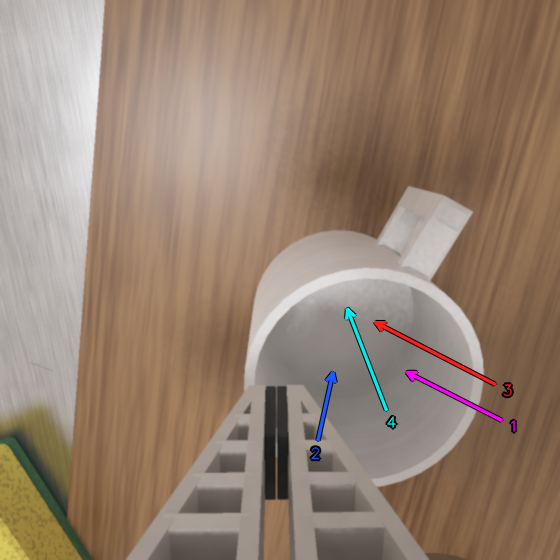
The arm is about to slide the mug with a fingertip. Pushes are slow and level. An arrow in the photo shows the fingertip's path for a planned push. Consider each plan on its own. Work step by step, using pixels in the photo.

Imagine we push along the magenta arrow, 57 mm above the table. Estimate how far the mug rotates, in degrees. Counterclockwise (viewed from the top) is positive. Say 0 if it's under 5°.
Center of mass: [352, 324]
Path: [501, 420] to [407, 372]
Looking along the push, its line passes 1 mm left of the center of mass.
That leaves almost no lever to turn it.
Answer: 0

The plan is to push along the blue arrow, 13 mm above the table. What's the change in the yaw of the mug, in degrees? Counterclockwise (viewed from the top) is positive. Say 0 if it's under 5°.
Center of mass: [352, 324]
Path: [318, 439] to [332, 373]
Looking along the push, its line passes 1 mm right of the center of mass.
That leaves almost no lever to turn it.
Answer: 0
